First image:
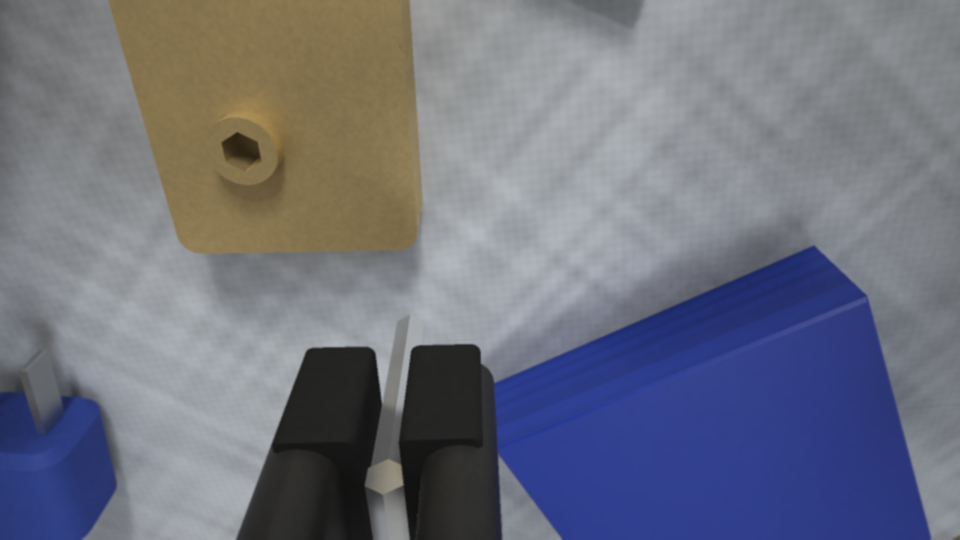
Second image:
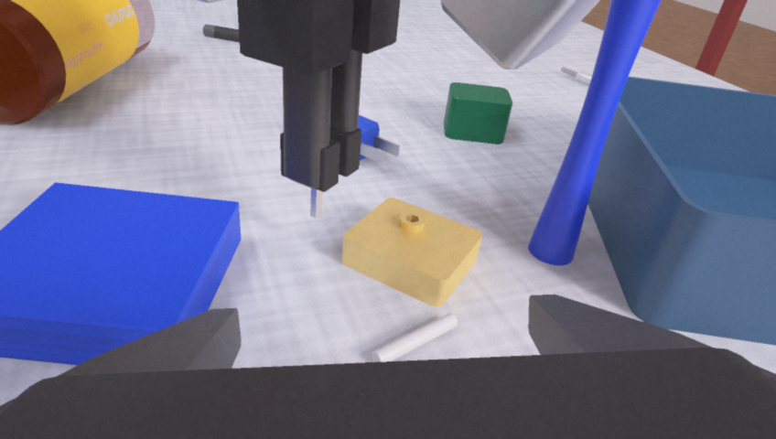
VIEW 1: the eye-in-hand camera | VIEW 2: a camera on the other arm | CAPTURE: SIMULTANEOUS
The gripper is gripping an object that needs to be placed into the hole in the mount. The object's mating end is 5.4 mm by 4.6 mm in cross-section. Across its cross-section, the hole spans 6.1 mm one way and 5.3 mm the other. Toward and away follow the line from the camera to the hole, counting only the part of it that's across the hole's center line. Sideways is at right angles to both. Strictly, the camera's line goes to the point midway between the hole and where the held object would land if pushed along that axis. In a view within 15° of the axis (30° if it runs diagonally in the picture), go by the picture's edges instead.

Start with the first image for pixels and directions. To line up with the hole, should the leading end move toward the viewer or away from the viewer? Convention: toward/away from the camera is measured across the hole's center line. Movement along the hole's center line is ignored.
Toward
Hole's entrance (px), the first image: (241, 152)
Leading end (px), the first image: (411, 326)
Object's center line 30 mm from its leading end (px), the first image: (392, 461)
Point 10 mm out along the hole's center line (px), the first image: (216, 177)
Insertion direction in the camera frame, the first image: [-0.03, -0.49, 0.87]
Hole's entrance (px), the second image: (412, 218)
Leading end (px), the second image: (316, 215)
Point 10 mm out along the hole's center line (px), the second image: (415, 197)
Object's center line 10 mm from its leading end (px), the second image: (317, 193)
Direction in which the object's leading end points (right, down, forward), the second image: [-0.10, 0.83, 0.55]
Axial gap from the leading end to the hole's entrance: 0.2 mm
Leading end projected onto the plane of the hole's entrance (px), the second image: (316, 215)
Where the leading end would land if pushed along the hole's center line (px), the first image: (411, 325)
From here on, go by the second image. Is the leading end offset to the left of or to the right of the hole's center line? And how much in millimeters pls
Left, 38.7 mm
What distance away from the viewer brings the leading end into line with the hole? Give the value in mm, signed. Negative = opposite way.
4.2
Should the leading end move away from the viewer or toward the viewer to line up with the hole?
Away
